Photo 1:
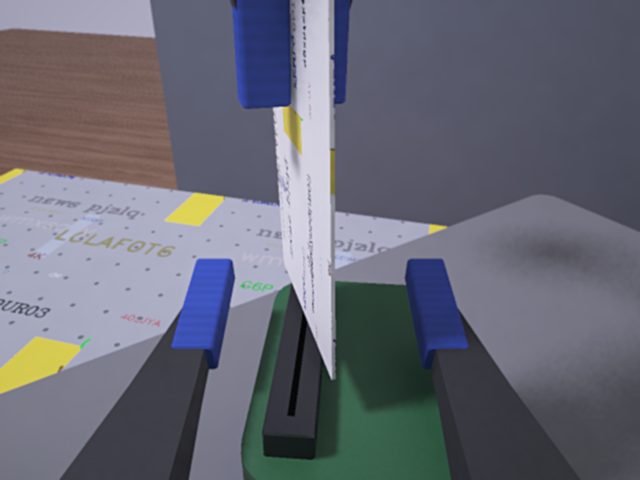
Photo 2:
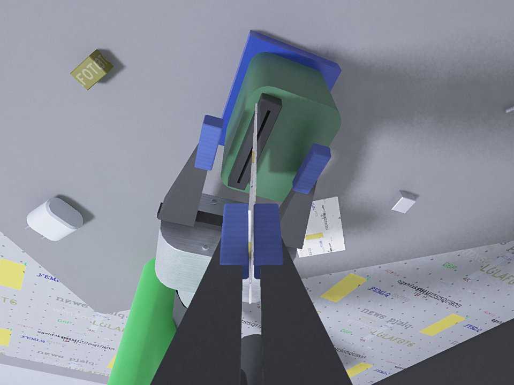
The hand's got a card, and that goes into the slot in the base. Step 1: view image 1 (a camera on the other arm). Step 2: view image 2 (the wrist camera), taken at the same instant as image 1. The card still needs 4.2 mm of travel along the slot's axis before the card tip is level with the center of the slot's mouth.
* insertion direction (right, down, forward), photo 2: [0.01, -0.65, 0.76]
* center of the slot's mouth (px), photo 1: (302, 335)
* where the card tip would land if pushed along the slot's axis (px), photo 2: (255, 143)

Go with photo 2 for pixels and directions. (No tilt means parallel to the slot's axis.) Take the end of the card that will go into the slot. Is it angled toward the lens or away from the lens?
Away from the lens
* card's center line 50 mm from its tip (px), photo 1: (298, 142)
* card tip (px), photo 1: (305, 311)
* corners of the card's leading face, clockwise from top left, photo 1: (284, 265), (287, 264), (333, 375), (330, 376)
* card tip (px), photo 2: (255, 146)
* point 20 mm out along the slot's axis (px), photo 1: (302, 277)
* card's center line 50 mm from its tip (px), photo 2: (253, 202)

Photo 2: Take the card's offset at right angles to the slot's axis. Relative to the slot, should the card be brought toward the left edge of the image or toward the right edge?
It should be brought toward the left edge.

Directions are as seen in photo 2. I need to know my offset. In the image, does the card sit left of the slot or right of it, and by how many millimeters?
Right of it, 2.1 mm
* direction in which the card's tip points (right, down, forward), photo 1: [0.02, 0.86, 0.50]
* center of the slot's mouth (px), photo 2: (252, 149)
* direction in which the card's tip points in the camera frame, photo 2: [0.04, -0.62, 0.78]

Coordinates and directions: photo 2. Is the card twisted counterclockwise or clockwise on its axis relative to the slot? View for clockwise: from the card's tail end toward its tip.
counterclockwise

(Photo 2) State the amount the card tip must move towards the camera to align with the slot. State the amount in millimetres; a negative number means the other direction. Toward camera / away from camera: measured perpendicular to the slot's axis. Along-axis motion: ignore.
-4.7

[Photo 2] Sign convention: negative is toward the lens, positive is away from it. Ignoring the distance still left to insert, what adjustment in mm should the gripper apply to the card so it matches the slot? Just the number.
4.7
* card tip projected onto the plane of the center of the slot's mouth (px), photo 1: (305, 323)
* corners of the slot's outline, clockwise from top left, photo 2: (267, 110), (270, 111), (239, 182), (237, 182)

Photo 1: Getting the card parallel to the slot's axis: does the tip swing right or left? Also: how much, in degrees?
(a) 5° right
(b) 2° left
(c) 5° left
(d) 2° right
b

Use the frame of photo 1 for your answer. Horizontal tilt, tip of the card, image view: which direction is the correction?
Left

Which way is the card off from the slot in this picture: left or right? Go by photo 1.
right

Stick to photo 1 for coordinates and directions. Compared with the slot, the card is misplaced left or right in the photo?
Right
